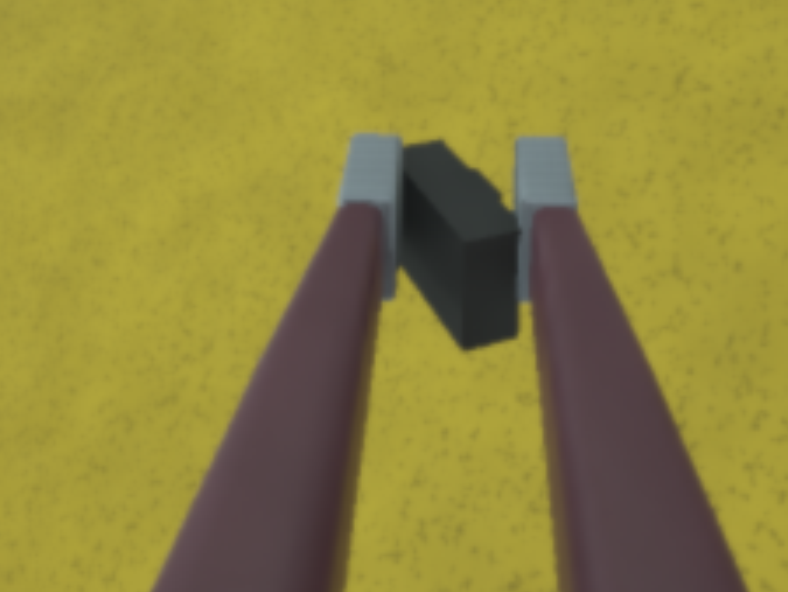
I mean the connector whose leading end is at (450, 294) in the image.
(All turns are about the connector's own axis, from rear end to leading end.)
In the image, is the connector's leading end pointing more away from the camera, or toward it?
away
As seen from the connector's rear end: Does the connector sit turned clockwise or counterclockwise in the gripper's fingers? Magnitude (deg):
24° counterclockwise
